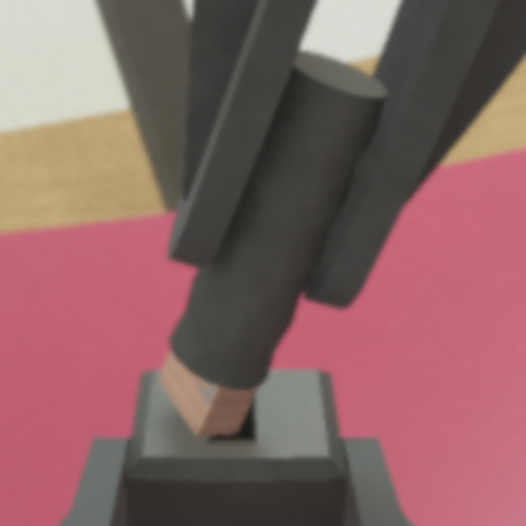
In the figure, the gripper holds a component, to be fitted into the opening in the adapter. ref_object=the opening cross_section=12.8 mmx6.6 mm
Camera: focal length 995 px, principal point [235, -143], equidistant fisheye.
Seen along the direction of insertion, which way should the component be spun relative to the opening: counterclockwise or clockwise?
It should be spun clockwise.

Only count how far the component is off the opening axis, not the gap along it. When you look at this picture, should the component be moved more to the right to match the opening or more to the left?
right

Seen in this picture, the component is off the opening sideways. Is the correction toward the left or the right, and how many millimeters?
Toward the right, 5 mm

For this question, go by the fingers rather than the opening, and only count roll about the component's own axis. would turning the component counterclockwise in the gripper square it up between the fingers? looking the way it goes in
no

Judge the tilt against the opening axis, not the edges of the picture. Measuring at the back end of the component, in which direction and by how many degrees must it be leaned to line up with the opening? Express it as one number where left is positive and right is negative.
+19°
